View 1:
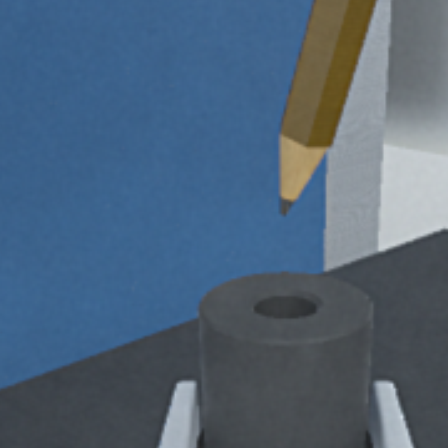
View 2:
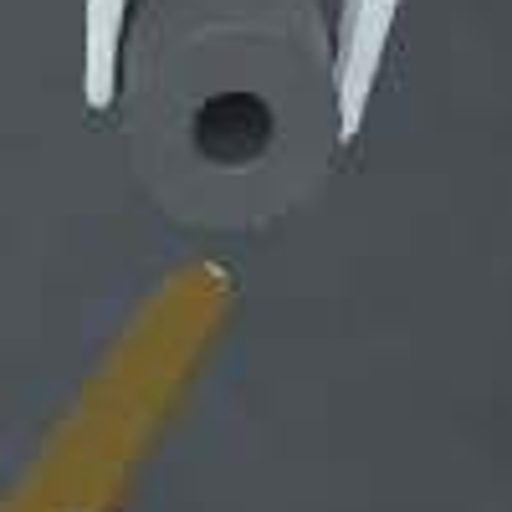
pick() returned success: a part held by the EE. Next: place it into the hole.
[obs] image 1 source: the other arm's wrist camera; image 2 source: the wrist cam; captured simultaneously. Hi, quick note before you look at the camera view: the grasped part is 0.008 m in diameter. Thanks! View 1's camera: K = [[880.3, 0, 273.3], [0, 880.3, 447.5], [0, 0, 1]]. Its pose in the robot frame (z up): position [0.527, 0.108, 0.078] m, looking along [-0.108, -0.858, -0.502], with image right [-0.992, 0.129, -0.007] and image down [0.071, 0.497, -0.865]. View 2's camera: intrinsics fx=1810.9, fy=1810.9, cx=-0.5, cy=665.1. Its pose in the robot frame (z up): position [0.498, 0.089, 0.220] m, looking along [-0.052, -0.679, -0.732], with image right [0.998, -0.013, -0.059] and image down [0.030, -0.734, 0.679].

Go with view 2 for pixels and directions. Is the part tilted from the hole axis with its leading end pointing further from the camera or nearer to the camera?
further
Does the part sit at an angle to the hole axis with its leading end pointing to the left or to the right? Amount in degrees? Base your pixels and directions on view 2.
12° right
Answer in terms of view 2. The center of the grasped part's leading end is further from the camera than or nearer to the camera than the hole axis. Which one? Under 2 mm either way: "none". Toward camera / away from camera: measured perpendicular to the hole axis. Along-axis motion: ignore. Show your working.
View 2: leading end at [216, 266], hole at [232, 132]
View 1: leading end at [283, 214], hole at [285, 303]
Let g be the gap along the axis, d the offset away from view 2's camera, and s the offset to the right in view 2
s ≈ -2.8 mm
In view 2 it looks 13.7 mm out along the axis: 0.41 g + 0.91 d + 0.02 s = 13.7
In view 1 it looks 12.2 mm out along the axis: 0.92 g + 0.38 d - 0.11 s = 12.2
Solving: g = 8.2 mm, d = 11.4 mm
=> further
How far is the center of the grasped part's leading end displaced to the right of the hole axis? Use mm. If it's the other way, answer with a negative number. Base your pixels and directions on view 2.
-2.8
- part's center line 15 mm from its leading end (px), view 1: [313, 109]
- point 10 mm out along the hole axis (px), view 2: [236, 173]
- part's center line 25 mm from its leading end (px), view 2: [166, 343]
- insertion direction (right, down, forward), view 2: [0.06, -0.65, 0.76]
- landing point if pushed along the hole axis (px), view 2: [214, 231]
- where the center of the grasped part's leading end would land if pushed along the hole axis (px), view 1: [282, 270]
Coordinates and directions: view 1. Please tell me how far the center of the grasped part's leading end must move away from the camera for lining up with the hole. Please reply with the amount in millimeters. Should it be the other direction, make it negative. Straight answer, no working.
-11.7
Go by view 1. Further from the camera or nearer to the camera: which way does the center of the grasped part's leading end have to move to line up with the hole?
nearer
